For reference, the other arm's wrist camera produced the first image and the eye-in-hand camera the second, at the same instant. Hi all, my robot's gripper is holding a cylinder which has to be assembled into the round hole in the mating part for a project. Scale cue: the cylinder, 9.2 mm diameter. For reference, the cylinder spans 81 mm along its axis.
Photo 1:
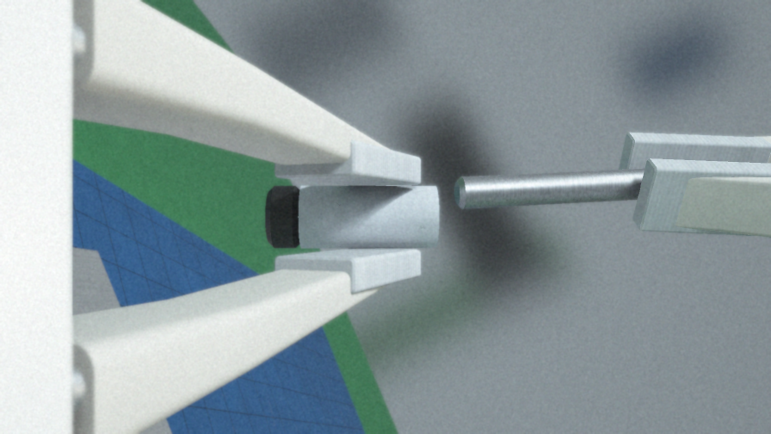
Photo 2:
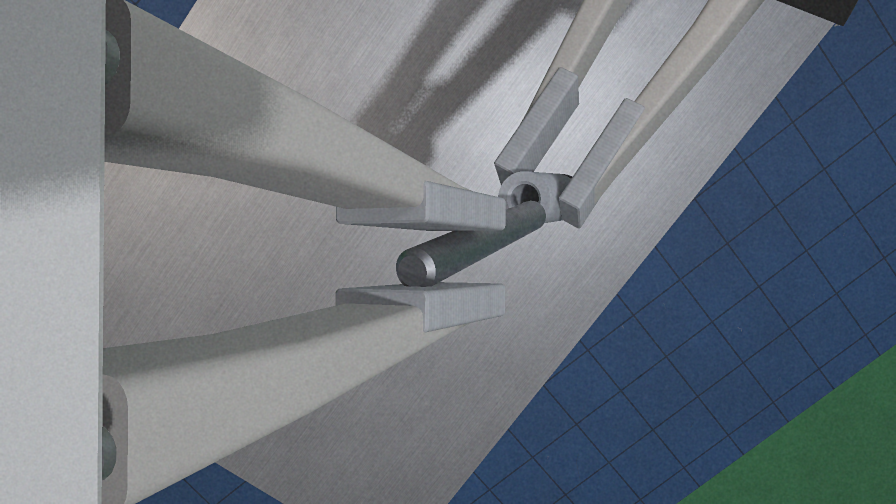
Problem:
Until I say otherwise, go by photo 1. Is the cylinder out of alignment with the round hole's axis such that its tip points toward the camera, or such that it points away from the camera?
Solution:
toward
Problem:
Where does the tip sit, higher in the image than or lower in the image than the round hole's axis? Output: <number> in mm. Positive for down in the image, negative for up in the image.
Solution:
-6.7
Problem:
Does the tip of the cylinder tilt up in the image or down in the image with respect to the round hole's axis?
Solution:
down
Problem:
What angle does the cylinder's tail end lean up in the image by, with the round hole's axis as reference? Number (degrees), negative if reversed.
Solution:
+3
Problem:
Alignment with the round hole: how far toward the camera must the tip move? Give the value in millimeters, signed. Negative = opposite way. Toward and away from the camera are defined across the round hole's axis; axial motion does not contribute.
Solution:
+2.1
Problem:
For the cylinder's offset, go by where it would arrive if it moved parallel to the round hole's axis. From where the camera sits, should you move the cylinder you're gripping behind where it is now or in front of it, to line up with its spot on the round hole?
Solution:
In front
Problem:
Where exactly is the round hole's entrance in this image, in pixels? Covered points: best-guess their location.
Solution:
(435, 217)
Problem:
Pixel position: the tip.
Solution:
(457, 193)
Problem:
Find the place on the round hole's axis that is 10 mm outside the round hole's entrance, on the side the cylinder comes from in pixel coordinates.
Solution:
(470, 217)
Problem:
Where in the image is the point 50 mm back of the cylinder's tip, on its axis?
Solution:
(622, 185)
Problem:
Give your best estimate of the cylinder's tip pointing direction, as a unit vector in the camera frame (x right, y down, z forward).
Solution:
[-0.99, 0.05, -0.13]
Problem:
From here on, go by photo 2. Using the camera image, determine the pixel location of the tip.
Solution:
(532, 215)
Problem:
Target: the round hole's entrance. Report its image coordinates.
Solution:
(523, 198)
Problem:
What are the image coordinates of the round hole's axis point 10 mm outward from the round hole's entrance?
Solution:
(513, 199)
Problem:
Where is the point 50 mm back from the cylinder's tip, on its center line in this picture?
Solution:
(471, 243)
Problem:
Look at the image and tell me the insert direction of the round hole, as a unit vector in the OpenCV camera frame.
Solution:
[0.41, -0.08, 0.91]
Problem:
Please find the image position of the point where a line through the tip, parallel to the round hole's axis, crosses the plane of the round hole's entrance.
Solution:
(538, 214)
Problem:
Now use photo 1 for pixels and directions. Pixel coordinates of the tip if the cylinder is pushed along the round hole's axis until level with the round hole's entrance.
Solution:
(434, 193)
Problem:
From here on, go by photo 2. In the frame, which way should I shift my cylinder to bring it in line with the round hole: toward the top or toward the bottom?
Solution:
top
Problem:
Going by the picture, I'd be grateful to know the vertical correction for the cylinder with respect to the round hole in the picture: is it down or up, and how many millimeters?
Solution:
Up, 5.3 mm
